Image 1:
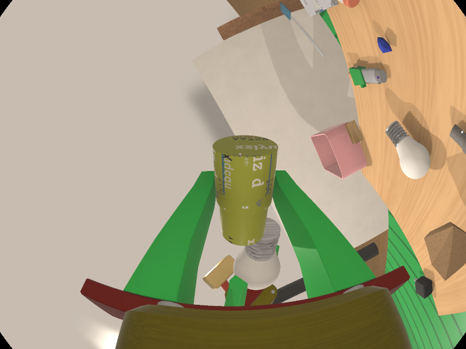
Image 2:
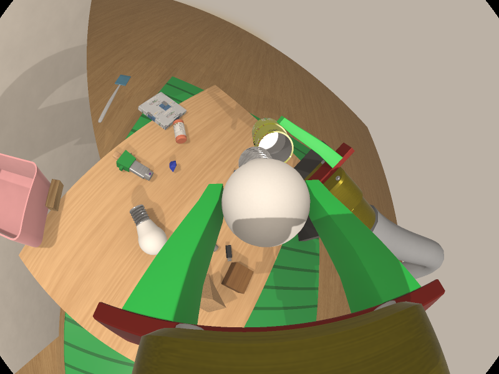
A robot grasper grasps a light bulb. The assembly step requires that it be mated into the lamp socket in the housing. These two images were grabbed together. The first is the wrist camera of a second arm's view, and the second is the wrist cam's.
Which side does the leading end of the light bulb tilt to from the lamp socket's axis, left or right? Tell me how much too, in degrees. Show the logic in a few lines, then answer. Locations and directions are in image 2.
Leading end at x=255, y=161
50 mm back along its center line: x=264, y=198
If it were straight, that would be at x=260, y=197
The difference has a component of 4.0 px right
At about 1.91 px/mm, that's 4.0 / 1.91 = 2.1 mm
Its tail end leans asin(2.1 / 50) = 2° that way, so its leading end points left
Answer: left, 2°
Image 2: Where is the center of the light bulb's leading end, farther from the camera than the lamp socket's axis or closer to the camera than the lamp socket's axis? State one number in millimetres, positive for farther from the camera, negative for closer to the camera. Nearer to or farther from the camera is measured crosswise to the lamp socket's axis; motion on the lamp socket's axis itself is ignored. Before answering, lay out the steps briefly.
Image 2: leading end at x=255, y=161, lamp socket at x=275, y=149
Image 1: leading end at x=264, y=227, lamp socket at x=242, y=228
Let g be the gap along the axis, d the offset away from image 2's camera, and s the offset to the right in image 2
s ≈ -17.5 mm
In image 2 it looks 2.0 mm out along the axis: 0.34 g + 0.93 d + 0.16 s = 2.0
In image 1 it looks -1.7 mm out along the axis: 0.69 g + 0.57 d + 0.45 s = -1.7
Solving: g = 6.7 mm, d = 2.7 mm
Answer: 2.7
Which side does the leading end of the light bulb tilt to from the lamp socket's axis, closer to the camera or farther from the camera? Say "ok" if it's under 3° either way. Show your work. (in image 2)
Leading end at x=255, y=161
50 mm back along its center line: x=264, y=198
If it were straight, that would be at x=260, y=197
The difference has a component of 2.0 px farther from the camera
At about 1.61 px/mm, that's 2.0 / 1.61 = 1.2 mm
Its tail end leans asin(1.2 / 50) = 1° that way, so its leading end points closer to the camera
Answer: ok
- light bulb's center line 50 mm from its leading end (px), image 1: x=257, y=265
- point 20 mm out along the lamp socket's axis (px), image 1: x=242, y=246
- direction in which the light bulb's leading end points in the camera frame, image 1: [0.01, -0.90, -0.44]
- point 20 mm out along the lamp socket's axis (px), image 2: x=279, y=158
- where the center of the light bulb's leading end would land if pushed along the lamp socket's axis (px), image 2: x=254, y=158
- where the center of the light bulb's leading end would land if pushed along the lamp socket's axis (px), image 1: x=265, y=220
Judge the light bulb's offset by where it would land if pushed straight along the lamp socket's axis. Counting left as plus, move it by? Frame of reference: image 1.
14.8 mm
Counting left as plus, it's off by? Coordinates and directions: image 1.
-14.8 mm
